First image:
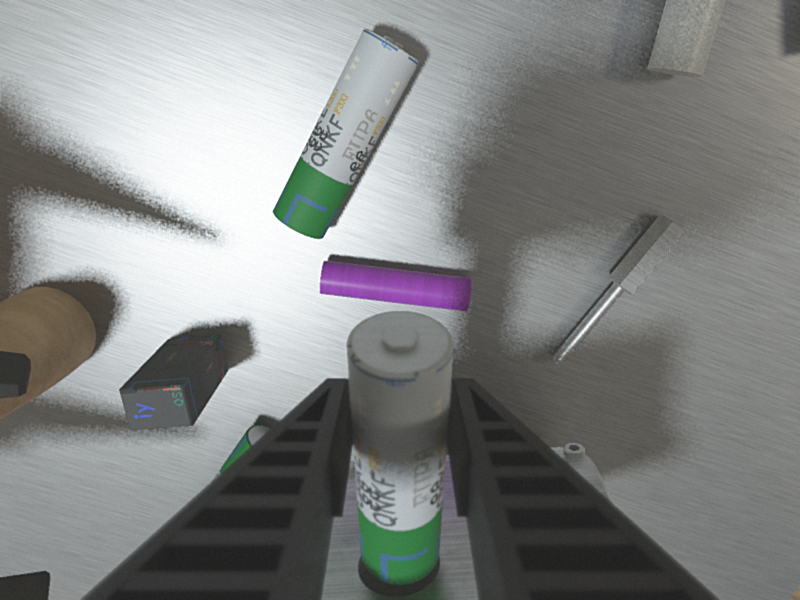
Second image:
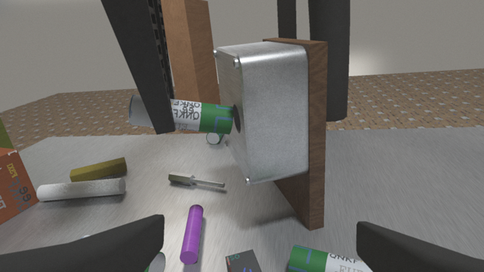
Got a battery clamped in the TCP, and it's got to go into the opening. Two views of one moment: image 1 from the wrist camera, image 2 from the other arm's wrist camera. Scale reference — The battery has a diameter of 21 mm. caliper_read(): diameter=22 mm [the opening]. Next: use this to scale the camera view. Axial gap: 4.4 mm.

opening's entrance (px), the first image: [398, 563]
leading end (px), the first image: [400, 547]
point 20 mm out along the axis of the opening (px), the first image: [391, 501]
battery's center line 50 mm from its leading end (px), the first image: [400, 413]
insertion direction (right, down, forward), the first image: [0.09, 0.94, 0.33]
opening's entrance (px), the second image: [236, 118]
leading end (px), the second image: [230, 120]
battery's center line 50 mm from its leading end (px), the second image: [161, 112]
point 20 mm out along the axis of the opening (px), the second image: [210, 123]
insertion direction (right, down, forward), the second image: [0.96, -0.18, 0.21]
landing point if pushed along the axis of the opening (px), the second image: [236, 119]
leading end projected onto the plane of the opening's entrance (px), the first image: [401, 560]
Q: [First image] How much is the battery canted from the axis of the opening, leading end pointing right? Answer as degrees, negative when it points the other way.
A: -4
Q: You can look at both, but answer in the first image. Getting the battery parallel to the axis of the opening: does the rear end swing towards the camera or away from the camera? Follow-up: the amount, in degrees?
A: away, 16°
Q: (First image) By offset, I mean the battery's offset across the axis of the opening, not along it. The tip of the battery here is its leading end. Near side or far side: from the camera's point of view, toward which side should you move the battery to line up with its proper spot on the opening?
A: Near side
